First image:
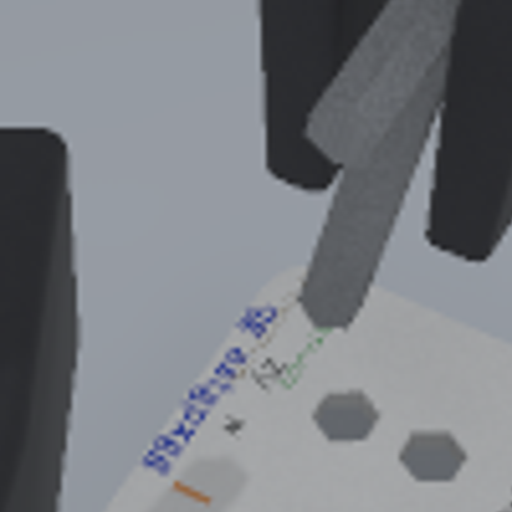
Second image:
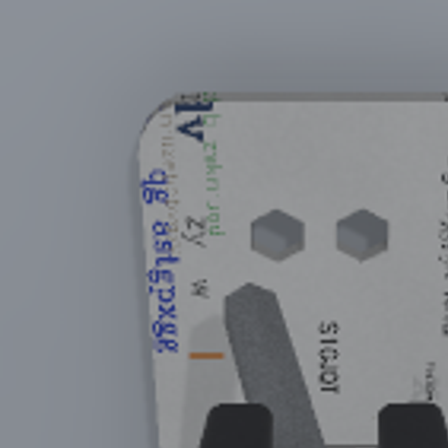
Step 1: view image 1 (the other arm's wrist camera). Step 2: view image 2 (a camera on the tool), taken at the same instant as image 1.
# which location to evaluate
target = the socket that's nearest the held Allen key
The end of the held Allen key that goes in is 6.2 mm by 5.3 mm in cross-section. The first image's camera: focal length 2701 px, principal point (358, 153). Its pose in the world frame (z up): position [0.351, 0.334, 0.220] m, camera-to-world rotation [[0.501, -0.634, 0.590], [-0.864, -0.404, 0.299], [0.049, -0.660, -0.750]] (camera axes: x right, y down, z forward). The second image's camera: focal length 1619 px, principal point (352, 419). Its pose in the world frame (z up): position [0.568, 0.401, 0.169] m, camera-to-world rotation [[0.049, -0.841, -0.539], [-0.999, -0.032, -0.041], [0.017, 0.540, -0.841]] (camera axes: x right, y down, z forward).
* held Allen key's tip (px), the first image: (329, 304)
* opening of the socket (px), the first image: (345, 415)
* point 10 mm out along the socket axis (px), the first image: (350, 353)
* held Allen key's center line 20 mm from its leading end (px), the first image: (371, 192)
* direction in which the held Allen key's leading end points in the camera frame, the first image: [-0.19, 0.53, 0.82]
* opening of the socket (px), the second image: (277, 237)
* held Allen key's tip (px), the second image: (249, 306)
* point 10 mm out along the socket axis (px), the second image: (274, 279)
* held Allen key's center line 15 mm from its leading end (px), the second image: (274, 389)
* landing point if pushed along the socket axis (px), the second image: (254, 237)
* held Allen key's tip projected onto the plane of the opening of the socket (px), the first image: (322, 405)
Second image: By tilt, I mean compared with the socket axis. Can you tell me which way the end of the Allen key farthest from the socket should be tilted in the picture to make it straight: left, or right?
Left
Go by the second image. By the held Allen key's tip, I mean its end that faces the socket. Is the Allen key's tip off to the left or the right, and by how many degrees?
The left, 11°
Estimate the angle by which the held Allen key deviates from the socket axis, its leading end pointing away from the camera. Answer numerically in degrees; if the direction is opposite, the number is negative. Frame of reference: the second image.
-3
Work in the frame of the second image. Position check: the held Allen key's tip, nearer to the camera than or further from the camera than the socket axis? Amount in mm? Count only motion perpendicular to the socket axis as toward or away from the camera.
0.2 mm further
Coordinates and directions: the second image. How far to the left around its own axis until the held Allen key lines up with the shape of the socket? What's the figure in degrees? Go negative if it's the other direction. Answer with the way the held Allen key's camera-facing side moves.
0
